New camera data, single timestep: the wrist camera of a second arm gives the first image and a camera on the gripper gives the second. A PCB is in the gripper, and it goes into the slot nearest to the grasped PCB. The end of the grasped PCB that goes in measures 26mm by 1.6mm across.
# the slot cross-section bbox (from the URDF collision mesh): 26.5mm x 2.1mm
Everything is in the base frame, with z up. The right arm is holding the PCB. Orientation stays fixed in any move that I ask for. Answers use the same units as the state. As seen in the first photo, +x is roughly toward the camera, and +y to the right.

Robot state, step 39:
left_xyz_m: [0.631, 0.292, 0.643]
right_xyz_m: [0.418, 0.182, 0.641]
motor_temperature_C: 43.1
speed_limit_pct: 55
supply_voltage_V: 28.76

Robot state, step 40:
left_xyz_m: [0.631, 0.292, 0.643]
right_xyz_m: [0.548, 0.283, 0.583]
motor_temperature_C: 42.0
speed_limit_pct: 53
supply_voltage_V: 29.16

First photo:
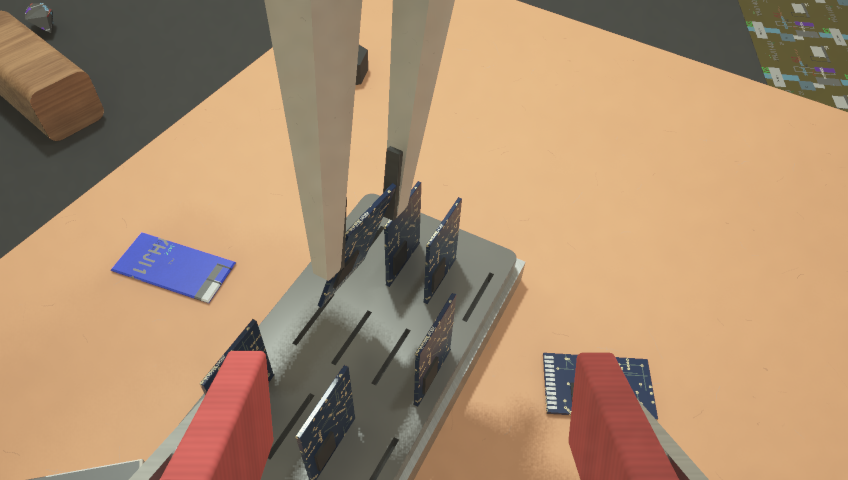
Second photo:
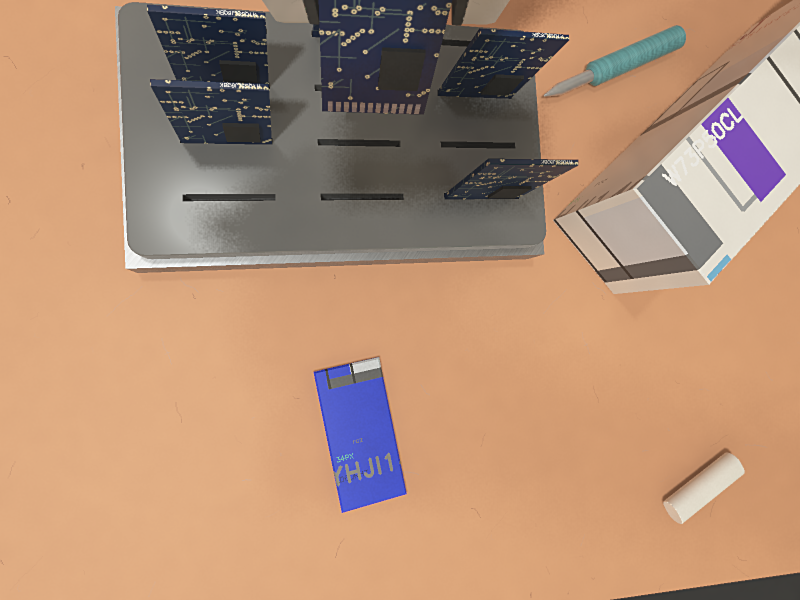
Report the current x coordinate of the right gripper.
0.548
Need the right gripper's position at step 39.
[0.418, 0.182, 0.641]
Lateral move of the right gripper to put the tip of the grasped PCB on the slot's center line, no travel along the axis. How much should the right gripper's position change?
[0.003, 0.002, 0.000]
